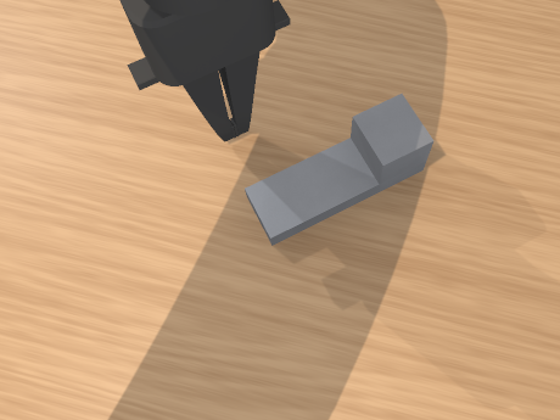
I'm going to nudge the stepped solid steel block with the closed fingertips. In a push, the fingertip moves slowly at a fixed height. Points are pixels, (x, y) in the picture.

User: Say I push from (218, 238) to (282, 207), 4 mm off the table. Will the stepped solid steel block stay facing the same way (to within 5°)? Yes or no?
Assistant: Yes
